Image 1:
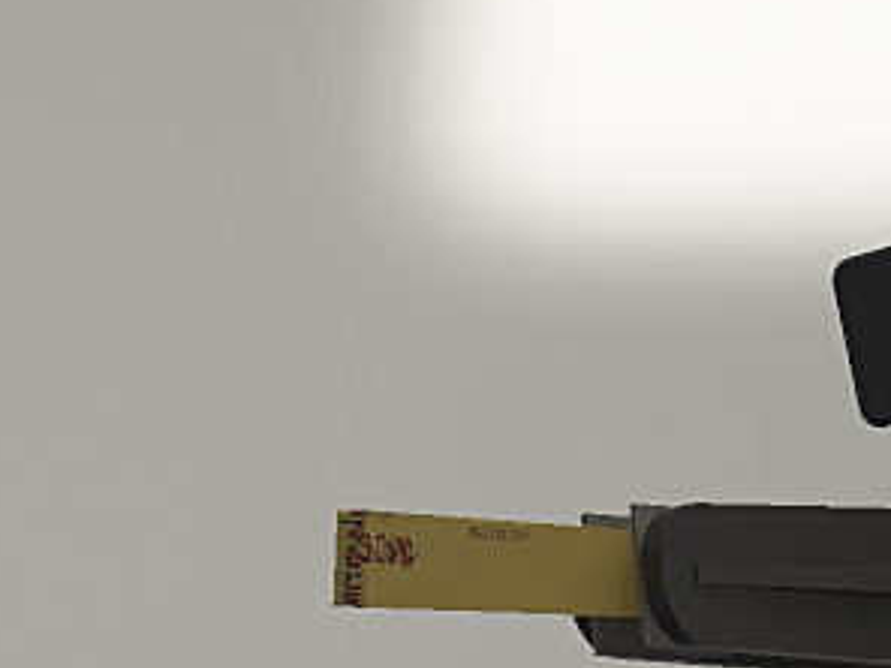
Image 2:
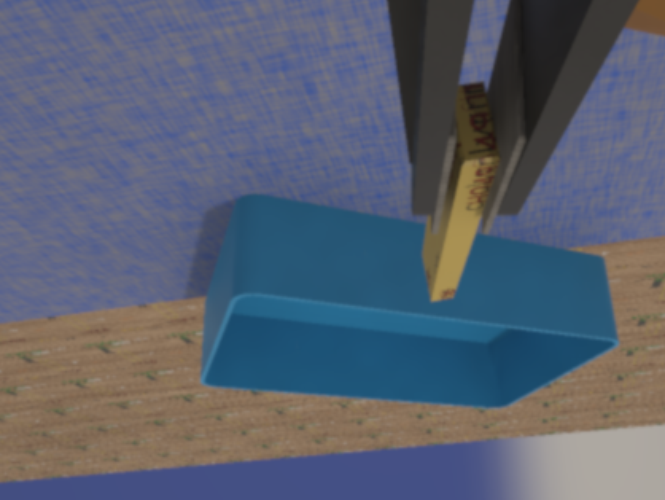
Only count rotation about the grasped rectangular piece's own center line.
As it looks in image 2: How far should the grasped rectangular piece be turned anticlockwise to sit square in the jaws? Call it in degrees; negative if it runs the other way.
-10
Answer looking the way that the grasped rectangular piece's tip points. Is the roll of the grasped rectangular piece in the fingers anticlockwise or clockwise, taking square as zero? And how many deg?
Anticlockwise, 10 deg
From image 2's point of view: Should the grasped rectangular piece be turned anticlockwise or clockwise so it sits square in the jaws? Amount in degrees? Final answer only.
Clockwise, 10 deg
